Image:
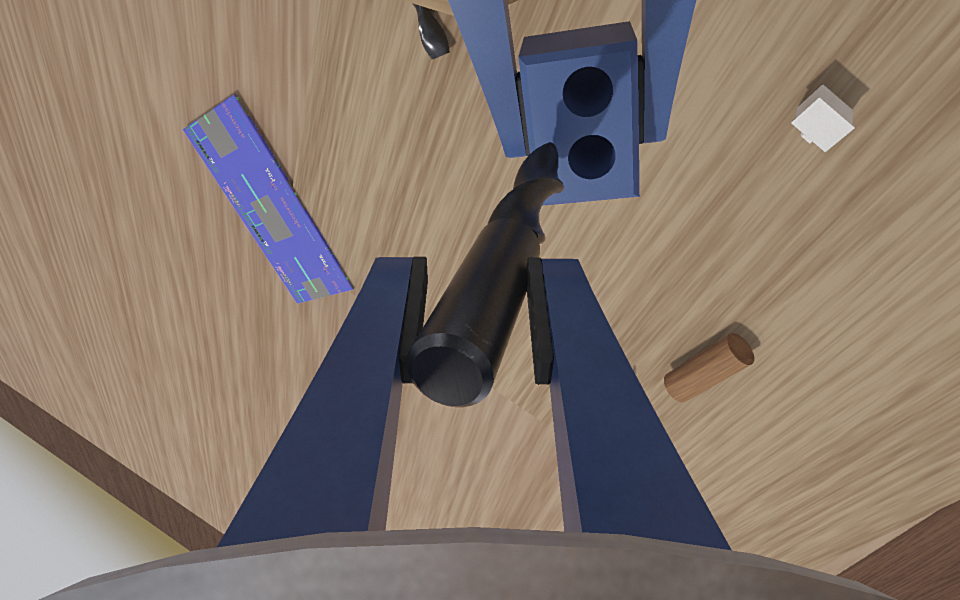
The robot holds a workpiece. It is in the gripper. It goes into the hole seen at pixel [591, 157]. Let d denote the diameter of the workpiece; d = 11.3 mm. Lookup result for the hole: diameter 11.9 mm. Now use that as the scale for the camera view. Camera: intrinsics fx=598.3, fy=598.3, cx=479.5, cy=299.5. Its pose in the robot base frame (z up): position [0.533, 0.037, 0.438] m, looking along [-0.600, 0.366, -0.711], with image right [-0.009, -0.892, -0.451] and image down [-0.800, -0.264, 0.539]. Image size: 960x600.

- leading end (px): (548, 164)
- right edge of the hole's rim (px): (615, 156)
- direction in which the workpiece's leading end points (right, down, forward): [0.24, -0.49, 0.84]
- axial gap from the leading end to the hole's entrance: 7.6 mm
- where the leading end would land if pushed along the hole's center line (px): (549, 153)
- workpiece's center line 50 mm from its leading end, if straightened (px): (539, 276)

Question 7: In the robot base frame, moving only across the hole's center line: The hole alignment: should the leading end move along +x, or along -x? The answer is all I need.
-x

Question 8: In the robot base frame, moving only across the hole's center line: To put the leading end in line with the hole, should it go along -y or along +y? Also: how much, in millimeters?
-y, 10.2 mm

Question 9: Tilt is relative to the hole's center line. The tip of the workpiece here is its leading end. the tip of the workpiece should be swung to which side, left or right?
left

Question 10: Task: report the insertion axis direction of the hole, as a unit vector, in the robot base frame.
[-0.02, 0.34, -0.94]

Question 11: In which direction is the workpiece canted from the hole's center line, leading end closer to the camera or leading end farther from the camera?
farther

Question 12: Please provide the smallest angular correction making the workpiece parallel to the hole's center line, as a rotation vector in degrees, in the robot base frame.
[7, -5, -2]

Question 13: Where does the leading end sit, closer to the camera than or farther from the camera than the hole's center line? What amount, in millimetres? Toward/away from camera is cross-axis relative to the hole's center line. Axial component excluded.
closer, 1.6 mm
